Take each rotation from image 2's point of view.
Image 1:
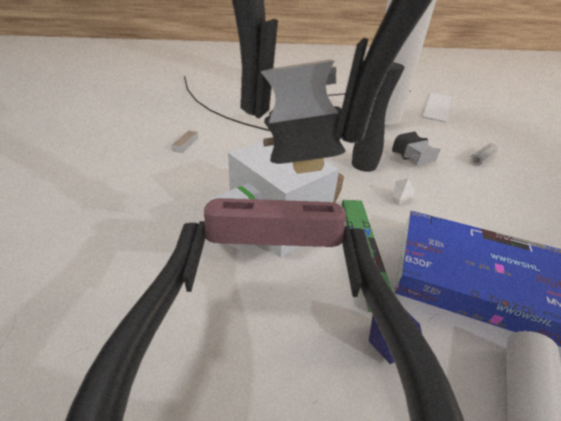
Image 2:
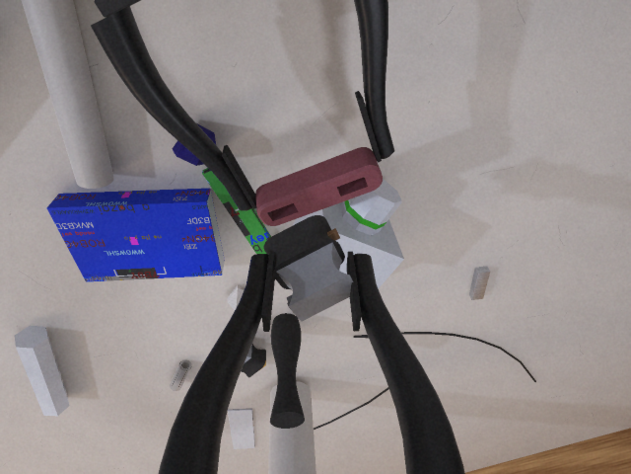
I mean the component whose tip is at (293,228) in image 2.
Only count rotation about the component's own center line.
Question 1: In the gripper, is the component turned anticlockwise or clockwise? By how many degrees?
anticlockwise, 20°
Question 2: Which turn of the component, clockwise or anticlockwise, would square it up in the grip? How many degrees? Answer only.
clockwise, 20°
